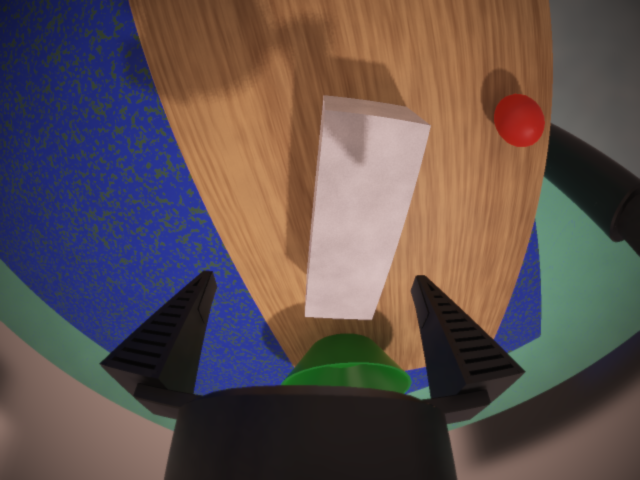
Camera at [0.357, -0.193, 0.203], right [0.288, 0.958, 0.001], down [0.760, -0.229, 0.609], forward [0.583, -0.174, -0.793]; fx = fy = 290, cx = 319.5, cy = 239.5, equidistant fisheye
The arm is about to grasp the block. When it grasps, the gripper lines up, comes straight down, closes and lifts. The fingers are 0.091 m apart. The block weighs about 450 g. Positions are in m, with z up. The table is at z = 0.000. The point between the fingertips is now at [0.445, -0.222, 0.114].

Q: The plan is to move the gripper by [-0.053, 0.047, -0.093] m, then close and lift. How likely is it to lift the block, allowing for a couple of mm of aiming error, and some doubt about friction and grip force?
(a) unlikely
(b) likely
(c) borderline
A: a

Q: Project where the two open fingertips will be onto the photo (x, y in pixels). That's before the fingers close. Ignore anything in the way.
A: [290, 93] and [433, 104]

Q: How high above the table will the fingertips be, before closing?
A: 0.020 m

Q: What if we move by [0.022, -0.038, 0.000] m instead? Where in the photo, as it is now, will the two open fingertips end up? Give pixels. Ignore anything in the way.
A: [181, 317] and [344, 326]

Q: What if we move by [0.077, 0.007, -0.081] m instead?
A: [295, 271] and [404, 272]

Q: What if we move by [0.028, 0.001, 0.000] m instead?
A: [244, 315] and [418, 316]

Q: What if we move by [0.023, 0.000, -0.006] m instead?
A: [240, 302] and [413, 304]

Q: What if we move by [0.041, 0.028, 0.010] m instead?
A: [300, 338] and [467, 332]

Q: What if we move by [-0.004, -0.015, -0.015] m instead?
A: [196, 258] and [376, 262]

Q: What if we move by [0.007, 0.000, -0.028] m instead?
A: [234, 251] and [401, 254]
